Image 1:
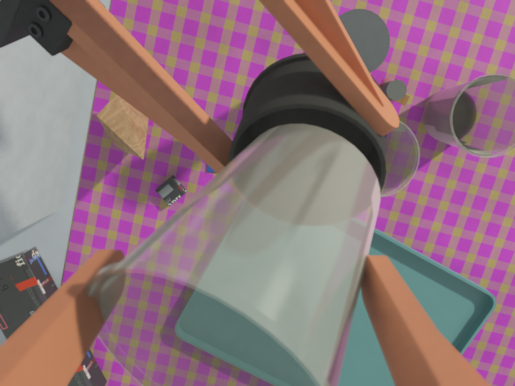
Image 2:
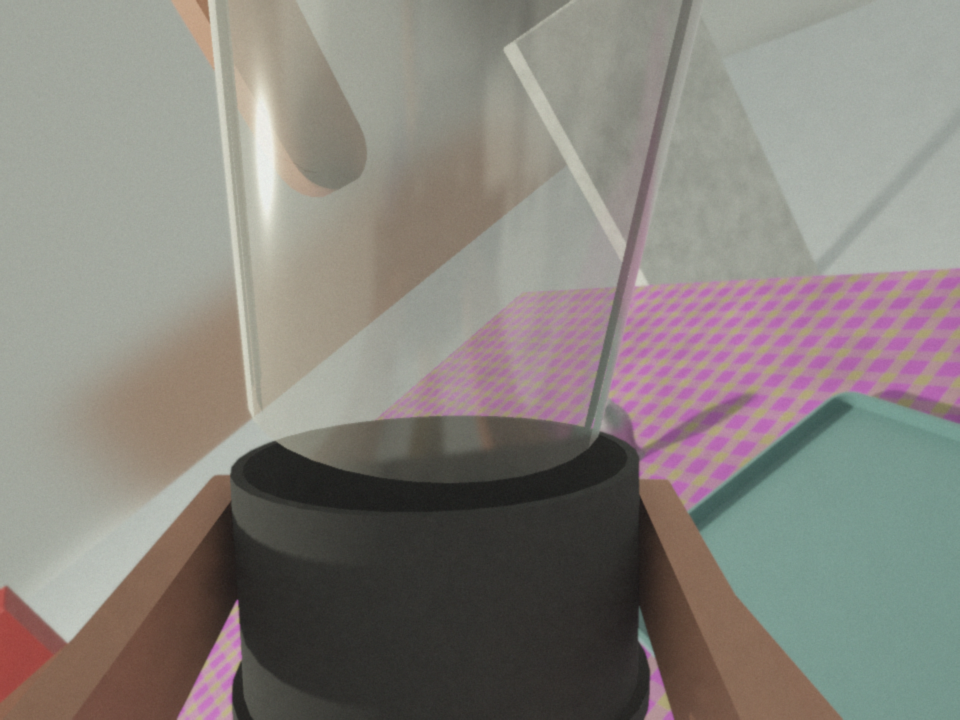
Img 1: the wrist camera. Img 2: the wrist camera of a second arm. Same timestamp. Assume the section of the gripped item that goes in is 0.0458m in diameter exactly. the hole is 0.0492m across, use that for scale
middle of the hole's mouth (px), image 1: (304, 172)
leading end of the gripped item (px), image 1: (308, 187)
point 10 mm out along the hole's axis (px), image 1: (301, 192)
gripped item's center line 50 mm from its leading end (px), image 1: (237, 305)
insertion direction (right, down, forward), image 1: [0.19, -0.68, 0.71]
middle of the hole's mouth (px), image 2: (437, 453)
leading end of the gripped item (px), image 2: (428, 398)
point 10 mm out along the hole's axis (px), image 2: (435, 378)
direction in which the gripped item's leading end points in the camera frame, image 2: [-0.09, 0.93, 0.34]
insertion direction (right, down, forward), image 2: [0.02, 0.99, 0.13]
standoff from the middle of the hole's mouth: 7 mm
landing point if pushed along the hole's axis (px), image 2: (429, 450)
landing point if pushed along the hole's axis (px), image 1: (310, 173)
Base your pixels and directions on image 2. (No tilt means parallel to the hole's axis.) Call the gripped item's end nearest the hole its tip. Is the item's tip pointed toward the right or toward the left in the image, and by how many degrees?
Toward the left, 5°
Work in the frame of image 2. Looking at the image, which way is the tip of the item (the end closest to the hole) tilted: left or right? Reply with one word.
left
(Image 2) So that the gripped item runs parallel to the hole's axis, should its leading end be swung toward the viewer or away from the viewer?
toward
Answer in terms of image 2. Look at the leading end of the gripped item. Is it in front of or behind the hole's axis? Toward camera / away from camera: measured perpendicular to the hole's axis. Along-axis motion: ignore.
behind
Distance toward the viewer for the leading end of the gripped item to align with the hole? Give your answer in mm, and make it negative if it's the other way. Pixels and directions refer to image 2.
+2
